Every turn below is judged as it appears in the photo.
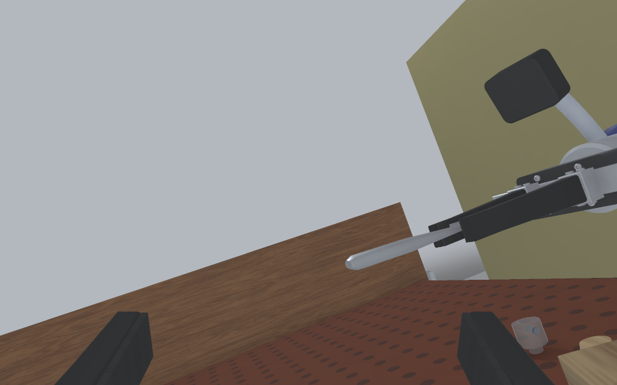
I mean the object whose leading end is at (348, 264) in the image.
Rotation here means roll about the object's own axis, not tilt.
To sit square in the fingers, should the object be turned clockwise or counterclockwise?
counterclockwise
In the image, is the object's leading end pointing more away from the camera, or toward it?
toward
